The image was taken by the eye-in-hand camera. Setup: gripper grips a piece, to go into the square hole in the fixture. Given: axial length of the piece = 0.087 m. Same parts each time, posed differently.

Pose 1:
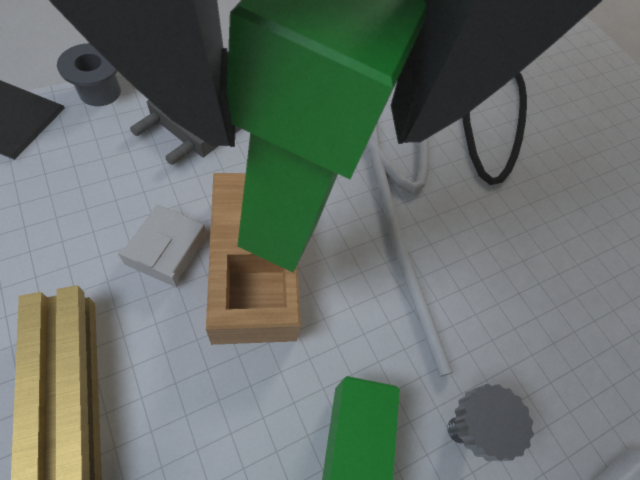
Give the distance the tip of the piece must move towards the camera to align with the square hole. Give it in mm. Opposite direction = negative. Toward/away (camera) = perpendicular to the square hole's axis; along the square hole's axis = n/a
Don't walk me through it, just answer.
4.5
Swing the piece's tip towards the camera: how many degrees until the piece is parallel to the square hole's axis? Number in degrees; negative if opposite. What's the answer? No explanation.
-0.3
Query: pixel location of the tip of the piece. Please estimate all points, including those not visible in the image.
x=277, y=237

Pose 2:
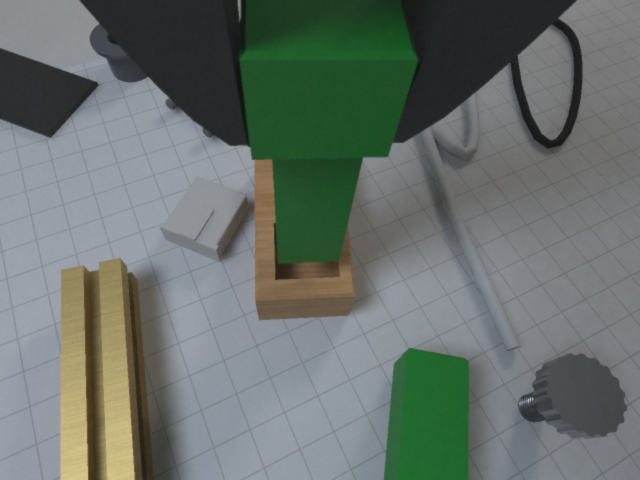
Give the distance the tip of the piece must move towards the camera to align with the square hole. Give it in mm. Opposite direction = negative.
0.0
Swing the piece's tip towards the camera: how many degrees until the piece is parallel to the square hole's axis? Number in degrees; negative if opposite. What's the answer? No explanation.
0.0
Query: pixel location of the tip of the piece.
x=306, y=237
